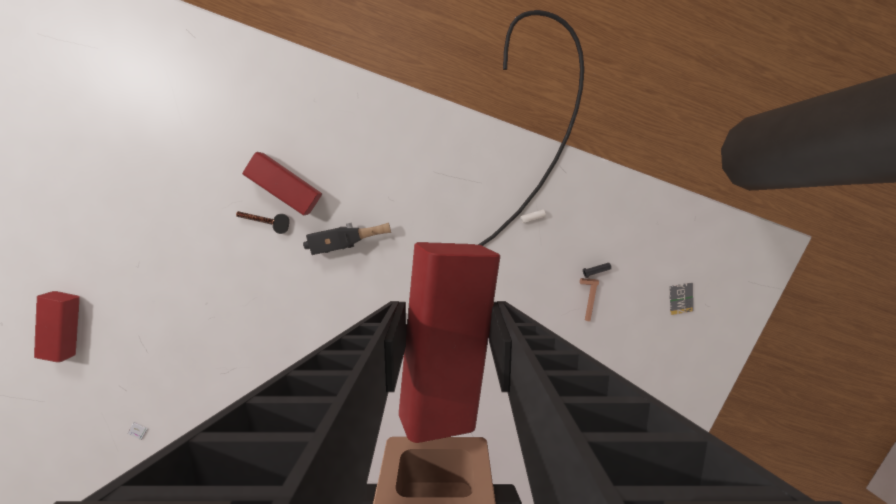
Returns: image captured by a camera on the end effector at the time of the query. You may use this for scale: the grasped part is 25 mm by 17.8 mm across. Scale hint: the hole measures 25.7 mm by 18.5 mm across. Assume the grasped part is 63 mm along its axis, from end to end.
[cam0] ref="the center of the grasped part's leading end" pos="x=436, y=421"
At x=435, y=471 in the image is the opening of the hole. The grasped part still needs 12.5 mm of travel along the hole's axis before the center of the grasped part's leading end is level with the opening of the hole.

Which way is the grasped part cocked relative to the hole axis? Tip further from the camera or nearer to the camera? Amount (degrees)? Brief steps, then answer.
Tip at x=436, y=421
50 mm back along its center line: x=452, y=287
If it were straight, that would be at x=435, y=290
The difference has a component of 5.1 px further from the camera
At about 1.21 px/mm, that's 5.1 / 1.21 = 4.2 mm
Its tail end leans asin(4.2 / 50) = 5° that way, so its tip points nearer to the camera
=> 5° nearer
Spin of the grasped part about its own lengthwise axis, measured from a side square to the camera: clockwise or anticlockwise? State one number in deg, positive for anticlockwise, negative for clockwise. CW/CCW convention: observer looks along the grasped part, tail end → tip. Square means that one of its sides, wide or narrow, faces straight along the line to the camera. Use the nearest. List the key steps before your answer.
Across its tip, its midline runs from x=403, y=426 to x=467, y=415
Square to the camera, that would run from x=402, y=416 to x=470, y=425
So it's rolled about 25° anticlockwise
=> 25
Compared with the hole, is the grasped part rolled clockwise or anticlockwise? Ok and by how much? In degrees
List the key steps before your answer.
Across its tip, its midline runs from x=403, y=426 to x=467, y=415
Matched to the hole, that would run from x=402, y=417 to x=470, y=424
So it's rolled about 22° anticlockwise
=> 22° anticlockwise
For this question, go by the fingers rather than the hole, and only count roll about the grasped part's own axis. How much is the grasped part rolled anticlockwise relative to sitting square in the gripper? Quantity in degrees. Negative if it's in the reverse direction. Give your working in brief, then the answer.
Across its tip, its midline runs from x=403, y=426 to x=467, y=415
Square in the fingers, that would run from x=402, y=417 to x=470, y=424
So it's rolled about 22° anticlockwise
=> 22
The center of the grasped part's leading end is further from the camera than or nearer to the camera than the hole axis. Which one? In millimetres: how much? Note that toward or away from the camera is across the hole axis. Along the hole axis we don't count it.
9.2 mm further
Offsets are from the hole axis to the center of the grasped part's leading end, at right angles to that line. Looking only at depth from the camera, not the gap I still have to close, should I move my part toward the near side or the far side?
Toward the near side.
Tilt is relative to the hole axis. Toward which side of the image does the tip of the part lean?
Left
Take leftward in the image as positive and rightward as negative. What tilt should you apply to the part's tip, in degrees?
-6°
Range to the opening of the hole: 14.2 cm
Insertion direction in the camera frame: [0.00, 0.96, 0.29]
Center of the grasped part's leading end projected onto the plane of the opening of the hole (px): x=436, y=449
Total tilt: 8°
